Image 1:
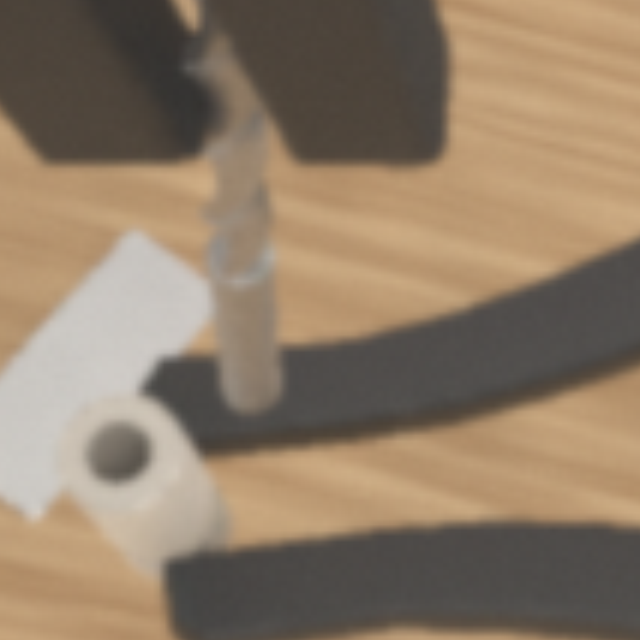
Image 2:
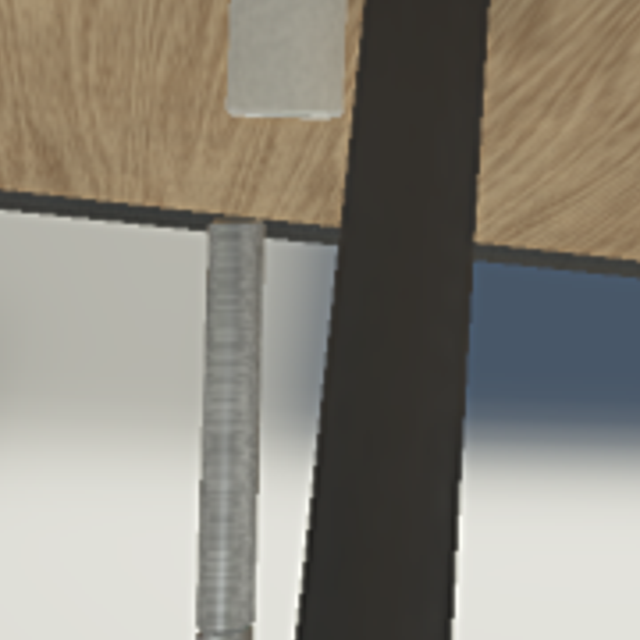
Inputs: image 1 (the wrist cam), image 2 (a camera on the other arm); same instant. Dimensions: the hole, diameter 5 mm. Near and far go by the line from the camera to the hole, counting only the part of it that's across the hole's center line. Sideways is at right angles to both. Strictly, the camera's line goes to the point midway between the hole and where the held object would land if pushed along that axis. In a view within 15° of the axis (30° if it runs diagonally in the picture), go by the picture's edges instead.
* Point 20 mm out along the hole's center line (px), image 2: (276, 363)
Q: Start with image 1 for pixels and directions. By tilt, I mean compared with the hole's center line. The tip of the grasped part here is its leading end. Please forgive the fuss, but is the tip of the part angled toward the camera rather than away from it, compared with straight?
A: No
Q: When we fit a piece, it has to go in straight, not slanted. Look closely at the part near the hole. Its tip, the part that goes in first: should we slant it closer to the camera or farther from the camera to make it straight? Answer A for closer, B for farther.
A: A
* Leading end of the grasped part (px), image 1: (252, 387)
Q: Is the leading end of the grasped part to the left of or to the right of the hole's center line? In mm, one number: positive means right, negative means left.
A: 10.5
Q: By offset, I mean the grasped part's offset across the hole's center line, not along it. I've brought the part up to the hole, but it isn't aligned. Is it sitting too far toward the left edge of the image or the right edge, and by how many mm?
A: The right edge, 10.5 mm
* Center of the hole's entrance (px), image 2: (285, 116)
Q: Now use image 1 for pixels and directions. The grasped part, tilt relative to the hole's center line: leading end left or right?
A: Left
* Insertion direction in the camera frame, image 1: [-0.07, 0.30, 0.95]
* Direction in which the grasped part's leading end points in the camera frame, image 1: [-0.19, 0.28, 0.94]
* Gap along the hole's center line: 8.0 mm
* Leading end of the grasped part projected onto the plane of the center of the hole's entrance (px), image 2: (241, 110)
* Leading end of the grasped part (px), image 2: (237, 219)
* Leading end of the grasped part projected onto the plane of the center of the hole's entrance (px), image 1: (267, 420)
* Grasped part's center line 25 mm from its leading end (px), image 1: (241, 269)
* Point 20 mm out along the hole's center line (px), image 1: (55, 367)
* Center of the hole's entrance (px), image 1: (118, 452)
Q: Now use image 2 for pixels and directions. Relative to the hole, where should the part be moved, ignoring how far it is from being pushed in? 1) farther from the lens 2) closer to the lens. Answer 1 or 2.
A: 1
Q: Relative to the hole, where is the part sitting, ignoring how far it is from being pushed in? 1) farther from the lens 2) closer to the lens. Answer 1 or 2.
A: 2
